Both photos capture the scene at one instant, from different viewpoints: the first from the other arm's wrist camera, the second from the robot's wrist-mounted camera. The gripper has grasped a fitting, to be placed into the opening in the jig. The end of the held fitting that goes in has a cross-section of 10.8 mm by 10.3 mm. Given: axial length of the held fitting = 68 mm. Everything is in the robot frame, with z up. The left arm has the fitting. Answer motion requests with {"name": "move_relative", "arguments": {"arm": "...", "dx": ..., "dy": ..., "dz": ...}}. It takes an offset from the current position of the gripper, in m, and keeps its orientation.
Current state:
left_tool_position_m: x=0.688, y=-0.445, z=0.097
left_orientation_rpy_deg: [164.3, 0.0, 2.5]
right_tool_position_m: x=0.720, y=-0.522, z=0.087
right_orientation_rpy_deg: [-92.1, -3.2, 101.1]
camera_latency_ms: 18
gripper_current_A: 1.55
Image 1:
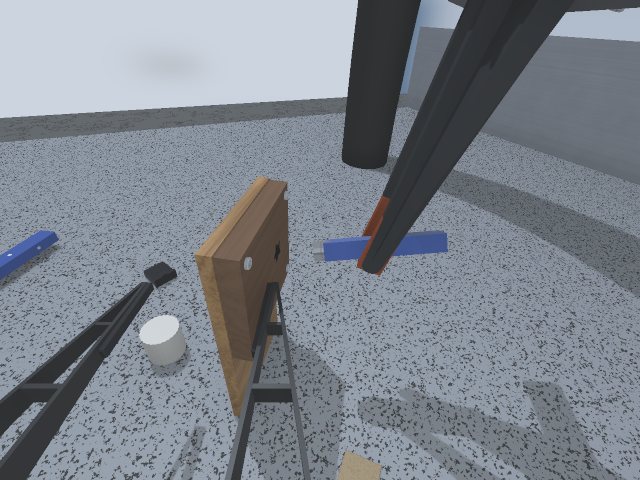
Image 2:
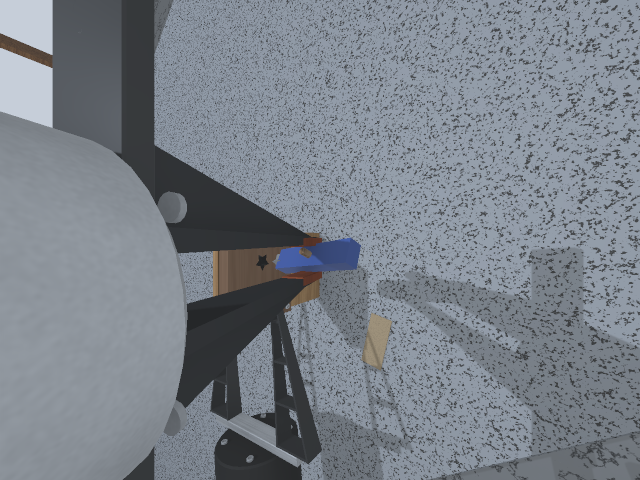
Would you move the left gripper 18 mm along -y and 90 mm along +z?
{"name": "move_relative", "arguments": {"arm": "left", "dx": 0.000, "dy": -0.018, "dz": 0.090}}
